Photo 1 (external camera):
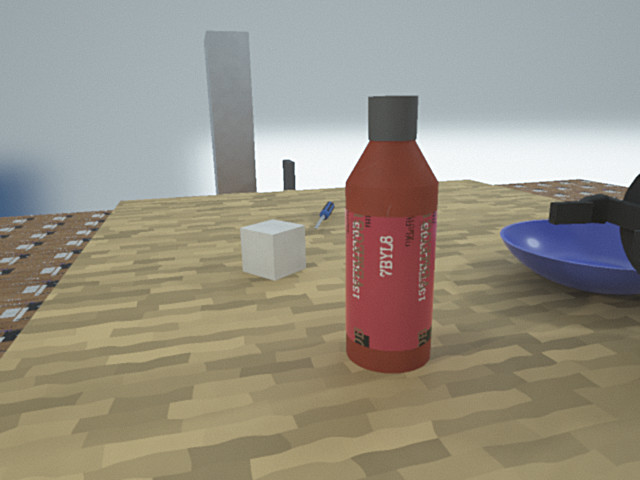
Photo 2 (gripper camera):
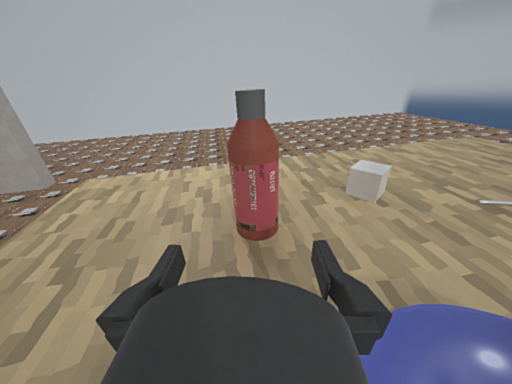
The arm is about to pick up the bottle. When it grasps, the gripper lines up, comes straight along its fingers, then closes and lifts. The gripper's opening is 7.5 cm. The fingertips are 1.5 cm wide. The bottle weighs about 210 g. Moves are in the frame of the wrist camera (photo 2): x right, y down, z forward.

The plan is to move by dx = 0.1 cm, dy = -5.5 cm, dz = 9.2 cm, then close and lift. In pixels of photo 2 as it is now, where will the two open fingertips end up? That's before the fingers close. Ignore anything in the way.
(216, 174) and (288, 171)

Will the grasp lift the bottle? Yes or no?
No

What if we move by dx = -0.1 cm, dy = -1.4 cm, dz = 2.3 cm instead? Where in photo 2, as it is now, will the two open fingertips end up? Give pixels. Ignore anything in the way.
(194, 224) and (301, 220)

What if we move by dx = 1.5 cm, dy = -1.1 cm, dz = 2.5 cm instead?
(217, 228) and (323, 224)

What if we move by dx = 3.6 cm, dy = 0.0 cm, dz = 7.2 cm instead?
(248, 231) and (329, 228)

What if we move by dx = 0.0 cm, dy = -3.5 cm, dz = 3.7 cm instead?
(200, 194) and (298, 190)

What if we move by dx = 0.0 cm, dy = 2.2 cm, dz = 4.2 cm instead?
(202, 265) and (297, 263)

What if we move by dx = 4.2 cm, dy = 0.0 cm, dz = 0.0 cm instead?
(254, 254) and (384, 250)
